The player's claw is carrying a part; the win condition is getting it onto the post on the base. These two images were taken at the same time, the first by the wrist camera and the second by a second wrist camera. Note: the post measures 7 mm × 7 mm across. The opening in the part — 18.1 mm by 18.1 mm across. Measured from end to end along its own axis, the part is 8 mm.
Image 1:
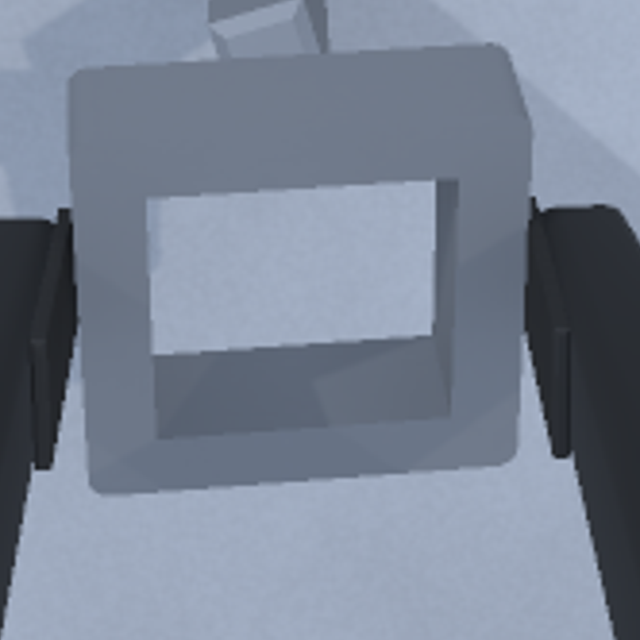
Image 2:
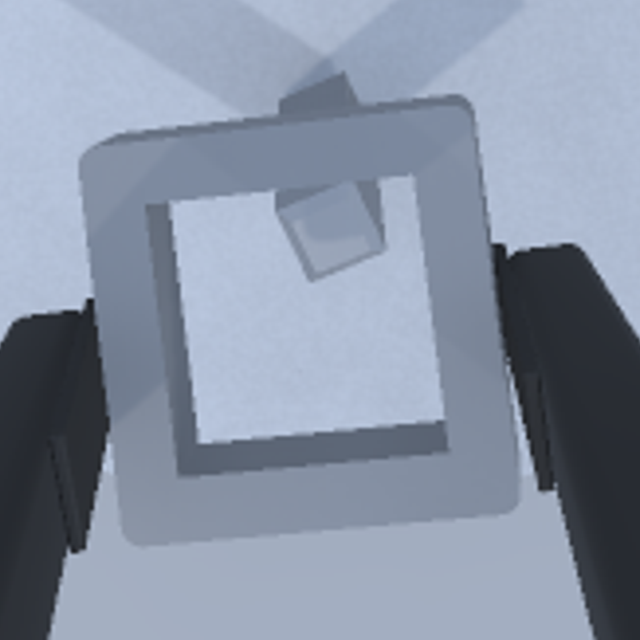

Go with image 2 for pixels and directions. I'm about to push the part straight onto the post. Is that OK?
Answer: Not yet. Tilt the part's back end 7° right and 14° farther from the camera, pivoting on its leading end. Twist it 16° counterclockwise, as seen from its back end. Move the part 4.0 mm farther from the camera. Then push it straight on.
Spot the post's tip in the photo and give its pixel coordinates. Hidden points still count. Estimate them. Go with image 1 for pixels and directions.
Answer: [269, 60]
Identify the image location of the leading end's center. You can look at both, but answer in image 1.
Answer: [291, 231]
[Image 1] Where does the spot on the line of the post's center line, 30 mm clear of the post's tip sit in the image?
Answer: [267, 232]
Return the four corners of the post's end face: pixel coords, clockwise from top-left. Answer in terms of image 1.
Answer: [225, 38], [292, 18], [313, 82], [246, 102]
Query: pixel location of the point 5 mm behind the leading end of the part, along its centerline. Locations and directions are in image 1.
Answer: [299, 282]
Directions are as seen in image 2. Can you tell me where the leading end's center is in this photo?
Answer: [308, 302]
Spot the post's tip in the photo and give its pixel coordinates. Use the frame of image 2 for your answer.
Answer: [331, 236]
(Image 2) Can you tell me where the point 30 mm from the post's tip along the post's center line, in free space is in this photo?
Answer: [338, 425]
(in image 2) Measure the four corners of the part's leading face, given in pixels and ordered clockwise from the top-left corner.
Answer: [102, 134], [472, 91], [522, 475], [147, 510]
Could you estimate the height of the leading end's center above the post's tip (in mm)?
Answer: 20.2 mm
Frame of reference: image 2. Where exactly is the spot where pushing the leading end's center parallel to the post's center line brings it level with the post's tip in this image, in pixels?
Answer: [308, 191]
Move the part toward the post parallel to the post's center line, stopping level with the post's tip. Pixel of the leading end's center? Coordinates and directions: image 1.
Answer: [289, 116]
